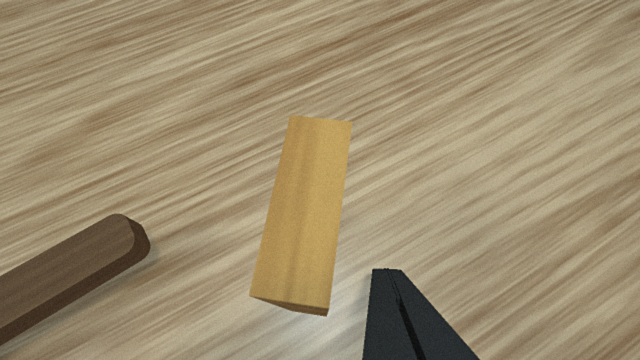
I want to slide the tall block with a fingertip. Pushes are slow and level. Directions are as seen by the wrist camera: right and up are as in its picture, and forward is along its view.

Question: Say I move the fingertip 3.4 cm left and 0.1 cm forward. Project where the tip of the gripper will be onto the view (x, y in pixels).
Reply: (318, 271)

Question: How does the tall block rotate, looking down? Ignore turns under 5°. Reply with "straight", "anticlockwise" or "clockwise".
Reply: clockwise
